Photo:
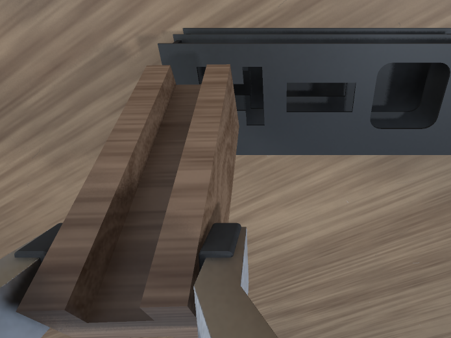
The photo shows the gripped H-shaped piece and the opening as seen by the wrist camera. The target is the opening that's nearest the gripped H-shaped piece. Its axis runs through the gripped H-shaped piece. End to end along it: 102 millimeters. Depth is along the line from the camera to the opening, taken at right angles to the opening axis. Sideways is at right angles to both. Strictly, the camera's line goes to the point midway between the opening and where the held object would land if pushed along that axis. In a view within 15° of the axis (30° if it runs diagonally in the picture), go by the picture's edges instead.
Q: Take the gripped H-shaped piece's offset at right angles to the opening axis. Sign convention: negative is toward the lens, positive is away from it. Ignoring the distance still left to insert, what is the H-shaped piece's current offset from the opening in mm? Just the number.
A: -6.1
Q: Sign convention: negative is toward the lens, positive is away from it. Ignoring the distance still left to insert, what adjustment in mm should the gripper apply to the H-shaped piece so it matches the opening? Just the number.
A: 6.1
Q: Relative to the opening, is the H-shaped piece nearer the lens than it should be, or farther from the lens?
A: Nearer
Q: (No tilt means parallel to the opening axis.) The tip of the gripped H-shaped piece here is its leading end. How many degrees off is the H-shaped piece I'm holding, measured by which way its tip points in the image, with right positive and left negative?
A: -9°
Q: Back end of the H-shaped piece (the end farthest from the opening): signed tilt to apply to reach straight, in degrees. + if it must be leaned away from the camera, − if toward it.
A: -12°
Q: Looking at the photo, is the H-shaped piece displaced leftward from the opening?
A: Yes
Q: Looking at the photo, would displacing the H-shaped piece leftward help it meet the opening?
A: No
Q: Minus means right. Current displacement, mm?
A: 16.4 mm
